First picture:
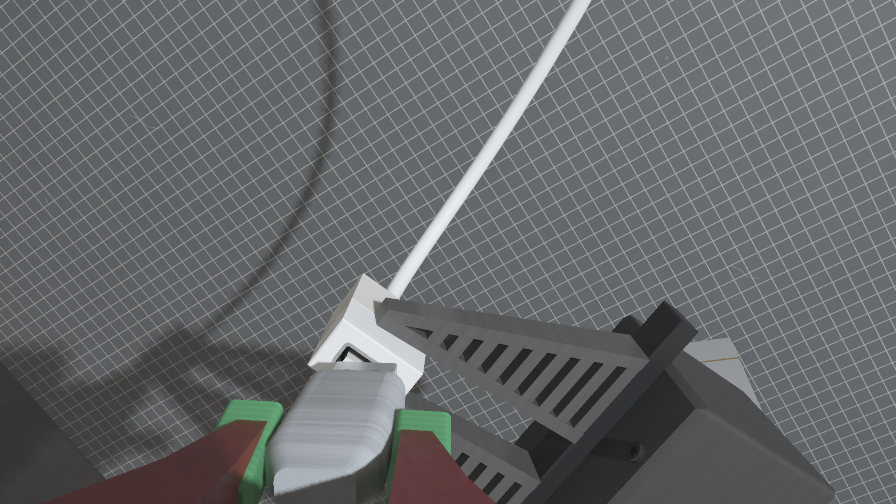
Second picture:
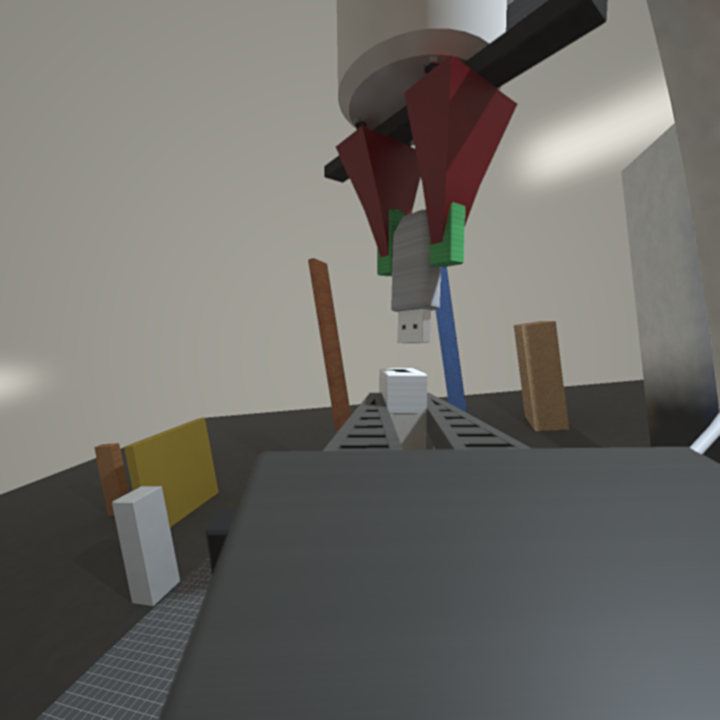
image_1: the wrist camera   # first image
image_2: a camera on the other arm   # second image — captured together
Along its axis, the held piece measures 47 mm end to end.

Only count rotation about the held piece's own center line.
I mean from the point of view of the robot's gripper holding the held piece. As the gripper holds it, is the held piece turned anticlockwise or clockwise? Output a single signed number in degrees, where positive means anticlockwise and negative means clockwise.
3

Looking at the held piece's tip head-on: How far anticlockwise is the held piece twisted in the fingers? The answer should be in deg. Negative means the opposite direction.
-3
